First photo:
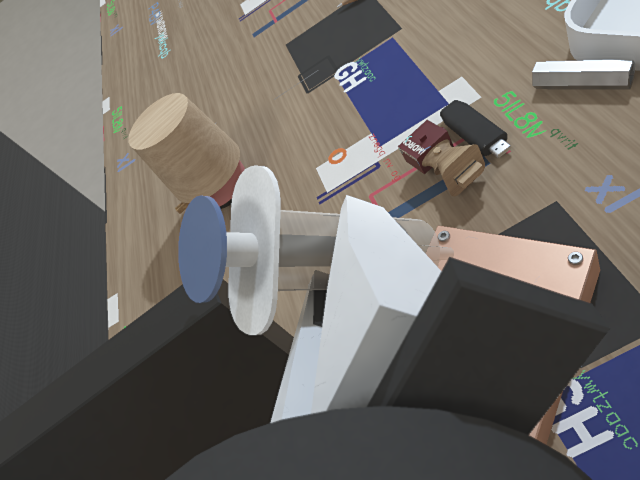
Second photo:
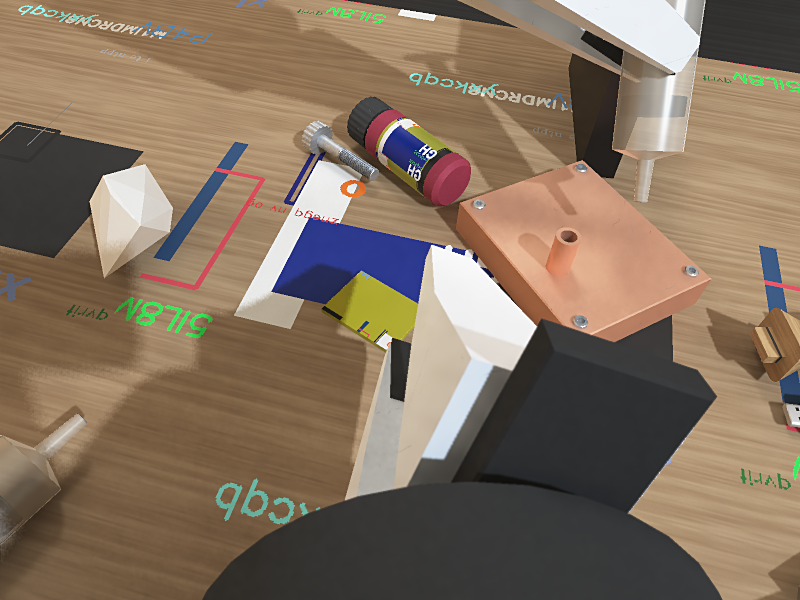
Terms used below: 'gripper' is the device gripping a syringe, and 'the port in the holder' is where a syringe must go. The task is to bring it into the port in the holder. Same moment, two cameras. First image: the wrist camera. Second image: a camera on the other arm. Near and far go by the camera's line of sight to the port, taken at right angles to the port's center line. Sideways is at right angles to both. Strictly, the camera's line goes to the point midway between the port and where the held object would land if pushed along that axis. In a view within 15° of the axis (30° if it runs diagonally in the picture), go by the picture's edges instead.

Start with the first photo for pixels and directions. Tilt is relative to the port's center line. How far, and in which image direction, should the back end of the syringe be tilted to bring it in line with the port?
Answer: 34.2° to the right
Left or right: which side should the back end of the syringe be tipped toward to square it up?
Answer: Right
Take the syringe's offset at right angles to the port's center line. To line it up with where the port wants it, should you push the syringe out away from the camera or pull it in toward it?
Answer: Pull in
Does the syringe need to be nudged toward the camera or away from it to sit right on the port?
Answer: Toward it
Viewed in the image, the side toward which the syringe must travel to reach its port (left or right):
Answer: Right
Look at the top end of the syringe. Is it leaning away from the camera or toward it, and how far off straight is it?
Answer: Toward the camera, 14.4 degrees
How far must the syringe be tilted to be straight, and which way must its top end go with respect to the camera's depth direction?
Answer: 14.4 degrees, top end away from the camera
